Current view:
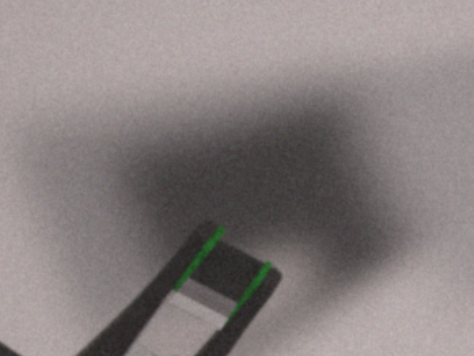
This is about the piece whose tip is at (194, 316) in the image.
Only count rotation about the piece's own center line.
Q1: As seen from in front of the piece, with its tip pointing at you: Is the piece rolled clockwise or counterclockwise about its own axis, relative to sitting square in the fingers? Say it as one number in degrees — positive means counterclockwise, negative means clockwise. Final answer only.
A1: 12.7
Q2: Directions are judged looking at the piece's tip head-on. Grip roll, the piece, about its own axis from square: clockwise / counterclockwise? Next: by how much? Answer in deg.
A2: Counterclockwise, 12.7 degrees
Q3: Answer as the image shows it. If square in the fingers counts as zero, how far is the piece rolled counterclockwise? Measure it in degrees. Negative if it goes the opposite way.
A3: 12.7
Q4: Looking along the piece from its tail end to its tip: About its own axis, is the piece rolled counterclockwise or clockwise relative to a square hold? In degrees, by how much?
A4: Clockwise, 12.7 degrees
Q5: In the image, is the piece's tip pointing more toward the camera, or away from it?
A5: Toward
